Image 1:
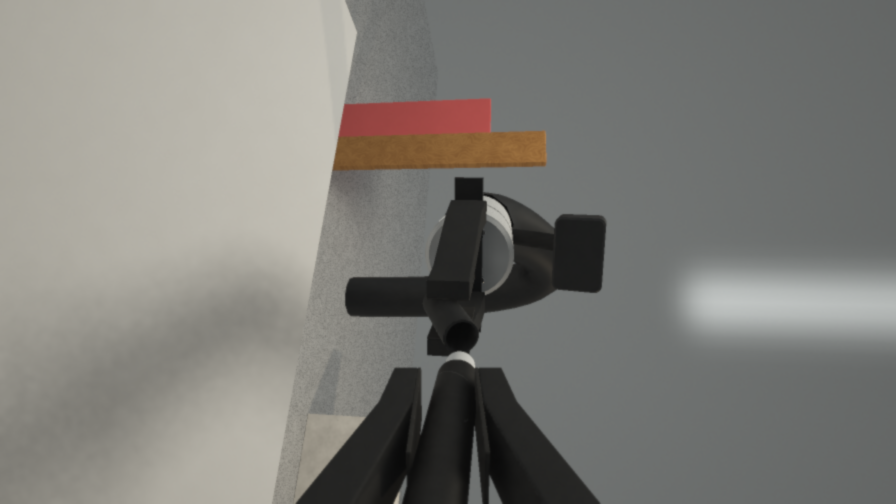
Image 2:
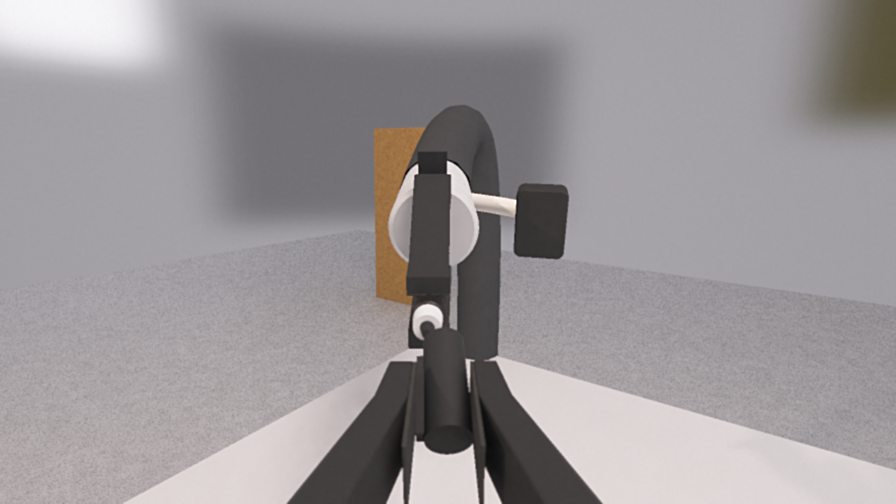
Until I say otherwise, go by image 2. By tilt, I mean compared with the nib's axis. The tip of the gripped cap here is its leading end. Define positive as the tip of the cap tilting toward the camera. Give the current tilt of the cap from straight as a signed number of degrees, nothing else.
21
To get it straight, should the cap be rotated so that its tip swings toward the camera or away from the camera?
Away from the camera
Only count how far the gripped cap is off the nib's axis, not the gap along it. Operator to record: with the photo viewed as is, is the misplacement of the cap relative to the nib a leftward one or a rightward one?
Rightward
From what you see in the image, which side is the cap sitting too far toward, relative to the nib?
The right
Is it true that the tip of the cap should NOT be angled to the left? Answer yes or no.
yes
